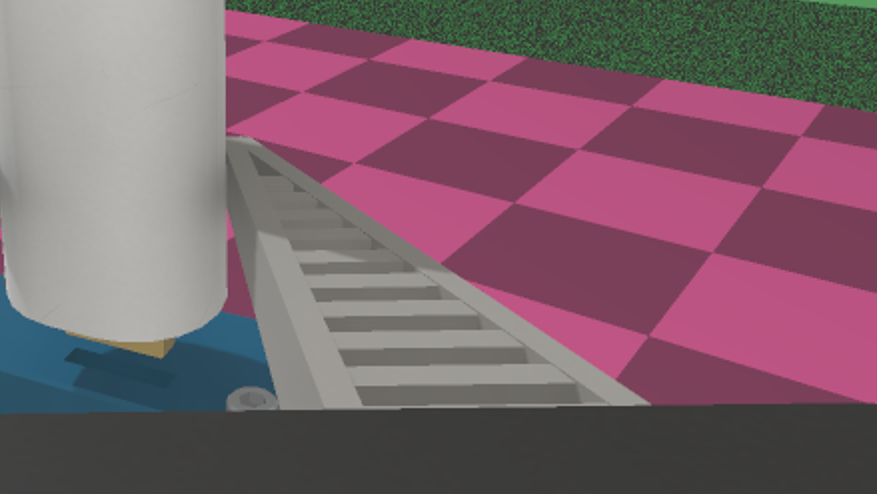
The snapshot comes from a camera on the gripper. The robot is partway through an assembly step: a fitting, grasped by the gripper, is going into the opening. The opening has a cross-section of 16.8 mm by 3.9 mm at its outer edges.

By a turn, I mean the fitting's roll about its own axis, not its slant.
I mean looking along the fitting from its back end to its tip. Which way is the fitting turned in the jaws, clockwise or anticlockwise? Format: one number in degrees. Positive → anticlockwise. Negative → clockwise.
-29

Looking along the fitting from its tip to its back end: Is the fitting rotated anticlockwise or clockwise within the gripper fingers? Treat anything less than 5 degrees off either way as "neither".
anticlockwise

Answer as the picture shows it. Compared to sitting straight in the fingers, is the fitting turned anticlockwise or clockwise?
clockwise
